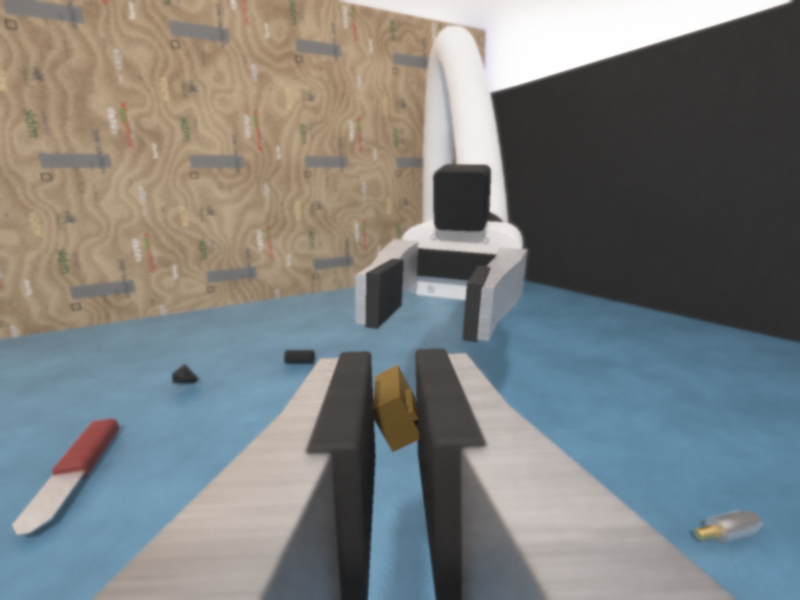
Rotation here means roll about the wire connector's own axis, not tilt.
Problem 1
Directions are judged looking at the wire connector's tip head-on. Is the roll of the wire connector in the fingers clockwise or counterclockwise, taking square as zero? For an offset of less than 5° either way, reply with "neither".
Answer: clockwise

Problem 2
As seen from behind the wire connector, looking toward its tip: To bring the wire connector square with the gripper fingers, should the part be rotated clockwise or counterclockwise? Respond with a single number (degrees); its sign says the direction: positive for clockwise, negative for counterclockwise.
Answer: 25.2

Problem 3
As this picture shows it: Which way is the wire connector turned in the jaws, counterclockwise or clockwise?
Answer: counterclockwise

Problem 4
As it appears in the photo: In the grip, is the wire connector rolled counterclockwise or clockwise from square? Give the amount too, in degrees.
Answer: counterclockwise, 25.2°
